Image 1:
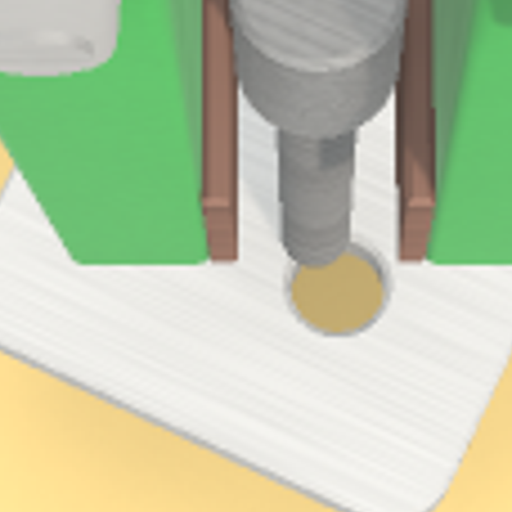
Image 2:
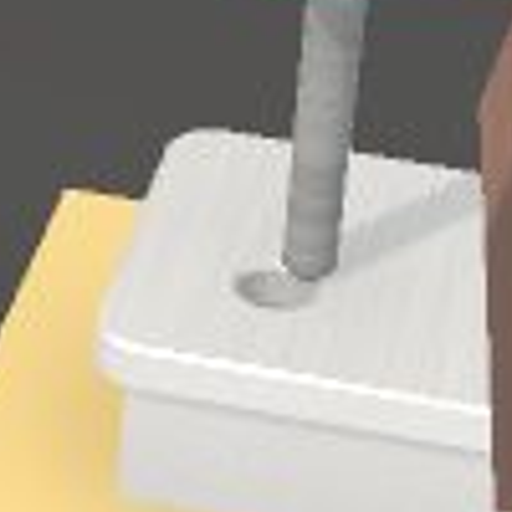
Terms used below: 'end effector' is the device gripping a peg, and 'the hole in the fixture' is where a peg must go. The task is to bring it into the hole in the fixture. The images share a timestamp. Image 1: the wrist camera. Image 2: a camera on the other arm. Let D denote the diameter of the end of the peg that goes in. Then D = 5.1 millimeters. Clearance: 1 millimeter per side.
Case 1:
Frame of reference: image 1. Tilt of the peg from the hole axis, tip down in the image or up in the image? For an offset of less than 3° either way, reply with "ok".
ok
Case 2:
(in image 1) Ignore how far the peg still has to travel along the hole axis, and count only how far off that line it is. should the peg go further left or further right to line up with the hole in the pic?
further right
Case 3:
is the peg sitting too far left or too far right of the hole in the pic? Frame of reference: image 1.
too far left
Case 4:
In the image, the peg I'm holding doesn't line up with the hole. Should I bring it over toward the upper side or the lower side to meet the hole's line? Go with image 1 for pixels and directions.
lower
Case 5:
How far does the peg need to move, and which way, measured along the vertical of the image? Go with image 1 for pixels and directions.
3.5 mm toward the bottom
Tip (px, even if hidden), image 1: (315, 236)
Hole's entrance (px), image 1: (337, 283)
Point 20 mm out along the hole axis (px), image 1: (341, 212)
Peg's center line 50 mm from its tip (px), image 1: (317, 21)
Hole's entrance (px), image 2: (275, 285)
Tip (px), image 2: (308, 270)
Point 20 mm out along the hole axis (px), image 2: (298, 93)
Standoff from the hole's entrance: 0.02 cm
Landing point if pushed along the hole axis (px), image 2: (308, 272)
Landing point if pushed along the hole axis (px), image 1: (315, 237)
